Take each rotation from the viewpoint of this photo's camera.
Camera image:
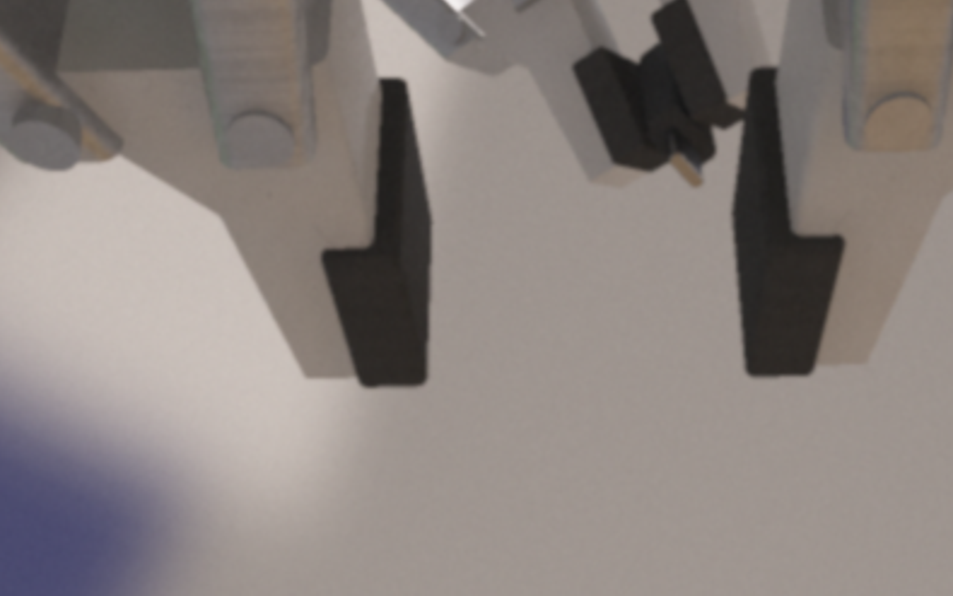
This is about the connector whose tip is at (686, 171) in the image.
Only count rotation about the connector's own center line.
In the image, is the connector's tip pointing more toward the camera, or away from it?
toward
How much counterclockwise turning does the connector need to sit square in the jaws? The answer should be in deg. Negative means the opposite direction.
-6
